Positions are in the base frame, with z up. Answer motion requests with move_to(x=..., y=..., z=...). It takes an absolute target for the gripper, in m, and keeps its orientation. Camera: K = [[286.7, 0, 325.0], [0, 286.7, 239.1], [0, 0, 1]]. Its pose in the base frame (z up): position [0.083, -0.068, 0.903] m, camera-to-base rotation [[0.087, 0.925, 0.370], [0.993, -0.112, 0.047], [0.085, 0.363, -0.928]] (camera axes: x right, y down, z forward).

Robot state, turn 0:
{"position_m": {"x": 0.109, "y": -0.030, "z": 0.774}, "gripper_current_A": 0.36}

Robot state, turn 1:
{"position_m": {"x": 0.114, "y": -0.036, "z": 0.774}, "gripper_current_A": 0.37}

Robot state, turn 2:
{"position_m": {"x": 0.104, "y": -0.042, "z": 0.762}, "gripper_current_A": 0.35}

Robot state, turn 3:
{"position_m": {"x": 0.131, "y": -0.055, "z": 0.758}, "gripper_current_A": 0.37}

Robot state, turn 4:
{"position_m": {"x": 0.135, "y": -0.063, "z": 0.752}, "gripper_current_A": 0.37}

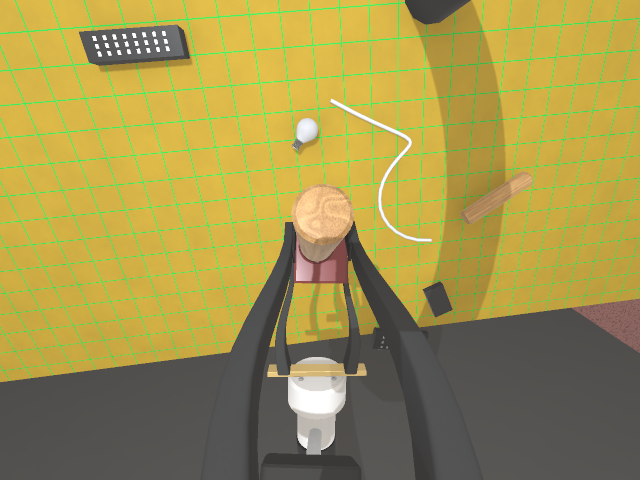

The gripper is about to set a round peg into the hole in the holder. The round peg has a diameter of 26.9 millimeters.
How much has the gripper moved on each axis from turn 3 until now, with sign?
{"x": 0.004, "y": -0.008, "z": -0.006}
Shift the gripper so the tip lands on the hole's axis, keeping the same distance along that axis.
move_to(x=0.135, y=-0.063, z=0.752)
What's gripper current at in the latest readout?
0.37 A
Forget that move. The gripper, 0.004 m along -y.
move_to(x=0.135, y=-0.067, z=0.752)
